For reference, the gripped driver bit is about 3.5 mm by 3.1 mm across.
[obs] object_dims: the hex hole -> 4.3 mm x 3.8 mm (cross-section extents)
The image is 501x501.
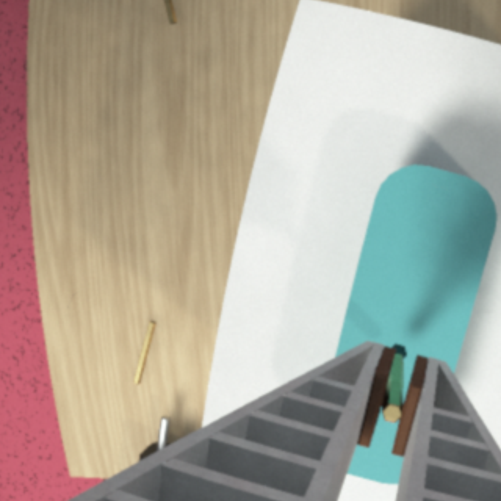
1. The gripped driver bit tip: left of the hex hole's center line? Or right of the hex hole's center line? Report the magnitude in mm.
0.2 mm right

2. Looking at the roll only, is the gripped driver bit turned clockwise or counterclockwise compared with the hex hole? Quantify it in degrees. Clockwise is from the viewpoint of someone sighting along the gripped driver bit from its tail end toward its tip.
0°
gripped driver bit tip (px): (395, 360)
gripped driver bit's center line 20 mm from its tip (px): (393, 391)
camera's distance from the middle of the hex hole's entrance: 14.6 cm
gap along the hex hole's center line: 6.7 mm
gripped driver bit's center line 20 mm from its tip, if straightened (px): (386, 389)
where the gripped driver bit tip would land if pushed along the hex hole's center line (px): (398, 352)
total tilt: 4°
